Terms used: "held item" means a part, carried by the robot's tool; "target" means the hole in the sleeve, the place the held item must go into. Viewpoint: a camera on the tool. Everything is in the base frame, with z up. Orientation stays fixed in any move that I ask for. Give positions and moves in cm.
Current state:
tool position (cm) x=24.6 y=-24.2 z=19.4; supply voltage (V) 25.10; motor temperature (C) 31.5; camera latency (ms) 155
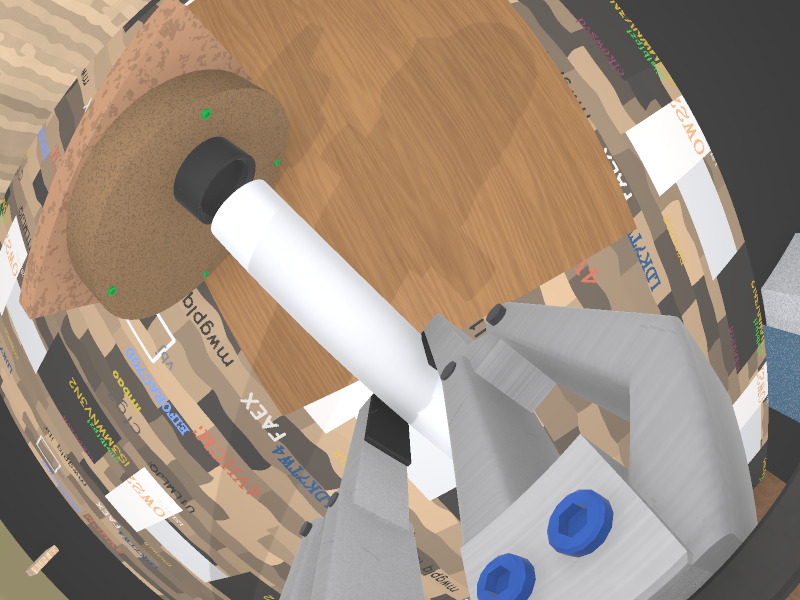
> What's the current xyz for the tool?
x=24.6 y=-24.2 z=19.4

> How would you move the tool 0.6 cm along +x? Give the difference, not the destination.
x=0.6 y=0.0 z=0.0
